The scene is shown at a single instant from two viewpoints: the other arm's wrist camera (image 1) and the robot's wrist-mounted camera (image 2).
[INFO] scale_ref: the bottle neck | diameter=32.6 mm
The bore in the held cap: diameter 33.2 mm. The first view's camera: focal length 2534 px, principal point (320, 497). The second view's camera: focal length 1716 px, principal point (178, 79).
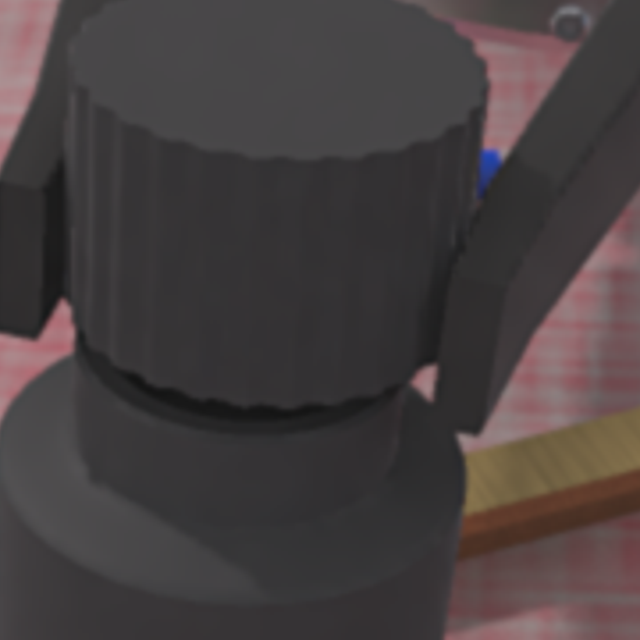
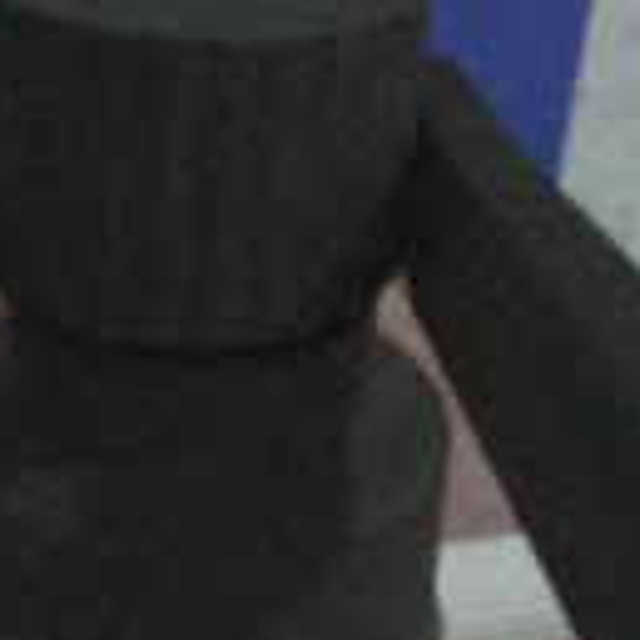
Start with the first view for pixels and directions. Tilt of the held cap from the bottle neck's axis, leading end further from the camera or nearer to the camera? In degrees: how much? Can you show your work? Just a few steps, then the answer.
If it were straight, the held cap would be seen about 58° from end-on
It's seen about 59° from end-on
Its rear end leans 59 - 58 = 1° further from the camera, so its leading end points nearer to the camera
Answer: nearer, 1°
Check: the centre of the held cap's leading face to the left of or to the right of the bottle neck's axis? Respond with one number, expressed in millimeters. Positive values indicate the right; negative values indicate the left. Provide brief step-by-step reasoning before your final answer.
Leading end at (264, 298), bottle neck at (241, 342)
Gap along the axis ≈ 4.4 mm
Pushed straight on, it lands at (261, 336)
Its miss has a component of 19.3 px to the right
Scale that way ≈ 10.25 px/mm
Offset = 19.3 / 10.25 = 1.9 mm
Answer: 1.9
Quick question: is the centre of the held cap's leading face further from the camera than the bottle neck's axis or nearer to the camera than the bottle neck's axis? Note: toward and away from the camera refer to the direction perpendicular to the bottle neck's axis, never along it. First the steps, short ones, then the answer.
The first view: leading end at (264, 298), bottle neck at (241, 342)
The second view: leading end at (177, 232), bottle neck at (194, 269)
Let g be the gap along the axis, d the offset away from the first view's camera, and s the offset to the right in the first view
s ≈ 1.9 mm
In the first view it looks 4.4 mm out along the axis: 0.84 g + 0.55 d = 4.4
In the second view it looks 3.1 mm out along the axis: 0.89 g - 0.45 d - 0.1 s = 3.1
Solving: g = 4.4 mm, d = 1.3 mm
Answer: further
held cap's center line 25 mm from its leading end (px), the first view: (279, 62)
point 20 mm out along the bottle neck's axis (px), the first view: (255, 162)
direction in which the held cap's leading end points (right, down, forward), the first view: [-0.07, 0.81, 0.58]
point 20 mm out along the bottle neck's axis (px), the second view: (203, 57)
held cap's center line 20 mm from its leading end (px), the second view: (192, 15)
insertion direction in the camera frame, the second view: [-0.04, 0.93, 0.36]
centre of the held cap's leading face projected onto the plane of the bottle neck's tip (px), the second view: (175, 277)
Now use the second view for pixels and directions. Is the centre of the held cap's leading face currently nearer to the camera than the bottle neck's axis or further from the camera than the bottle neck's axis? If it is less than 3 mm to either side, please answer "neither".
neither
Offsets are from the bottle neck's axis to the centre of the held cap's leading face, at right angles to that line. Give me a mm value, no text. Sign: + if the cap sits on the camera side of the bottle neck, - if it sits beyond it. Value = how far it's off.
1.6
